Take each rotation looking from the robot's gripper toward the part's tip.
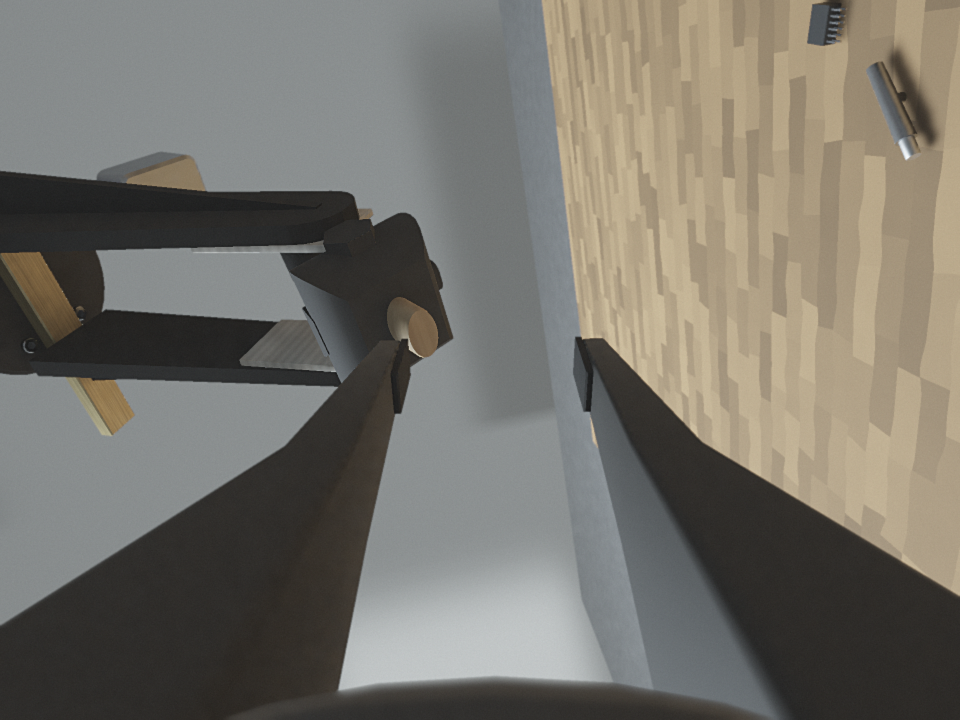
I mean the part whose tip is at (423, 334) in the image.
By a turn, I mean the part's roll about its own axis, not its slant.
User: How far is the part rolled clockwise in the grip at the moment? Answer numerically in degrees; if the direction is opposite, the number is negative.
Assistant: 5.9
